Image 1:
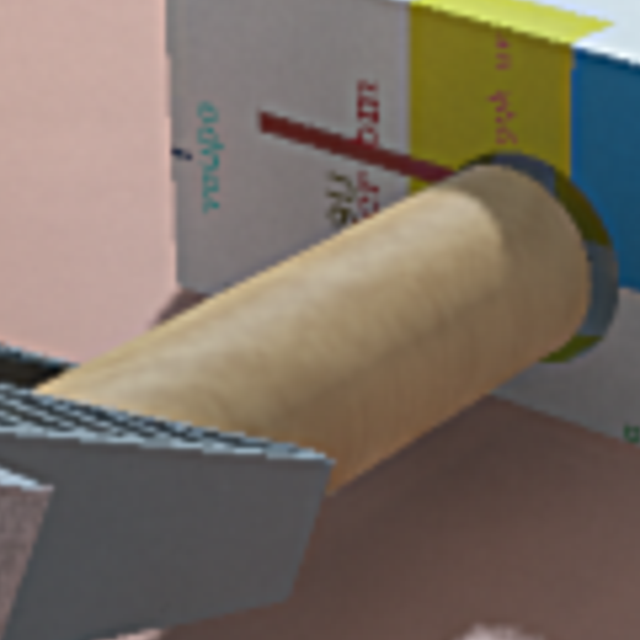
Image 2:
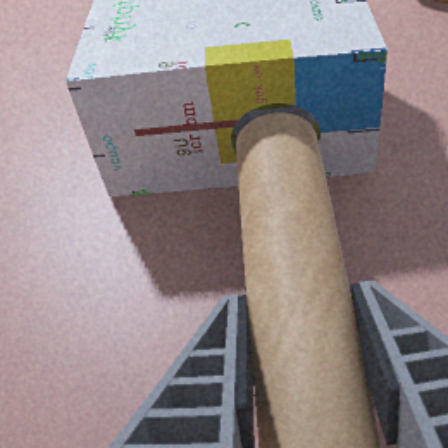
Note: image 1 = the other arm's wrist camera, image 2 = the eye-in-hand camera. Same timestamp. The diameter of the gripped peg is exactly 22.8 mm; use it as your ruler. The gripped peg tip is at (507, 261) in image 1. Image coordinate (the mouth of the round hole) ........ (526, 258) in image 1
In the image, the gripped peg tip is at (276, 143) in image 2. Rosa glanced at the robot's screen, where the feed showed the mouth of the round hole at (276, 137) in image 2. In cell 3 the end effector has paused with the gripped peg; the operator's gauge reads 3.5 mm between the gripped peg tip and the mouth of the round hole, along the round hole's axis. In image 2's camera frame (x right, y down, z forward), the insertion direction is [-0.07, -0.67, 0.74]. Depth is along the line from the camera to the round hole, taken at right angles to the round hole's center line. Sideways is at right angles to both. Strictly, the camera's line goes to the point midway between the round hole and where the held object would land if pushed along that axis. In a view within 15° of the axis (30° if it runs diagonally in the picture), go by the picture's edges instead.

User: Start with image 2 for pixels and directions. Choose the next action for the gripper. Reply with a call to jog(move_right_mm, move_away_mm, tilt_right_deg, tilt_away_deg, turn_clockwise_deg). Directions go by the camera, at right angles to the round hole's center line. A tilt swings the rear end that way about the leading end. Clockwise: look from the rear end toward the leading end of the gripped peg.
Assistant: jog(0.0, 1.0, -1, 1, 0)
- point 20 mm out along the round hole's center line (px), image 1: (413, 323)
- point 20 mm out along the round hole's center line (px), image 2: (282, 190)
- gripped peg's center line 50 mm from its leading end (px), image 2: (298, 298)
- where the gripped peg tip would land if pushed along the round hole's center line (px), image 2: (275, 135)
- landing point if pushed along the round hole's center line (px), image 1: (525, 250)
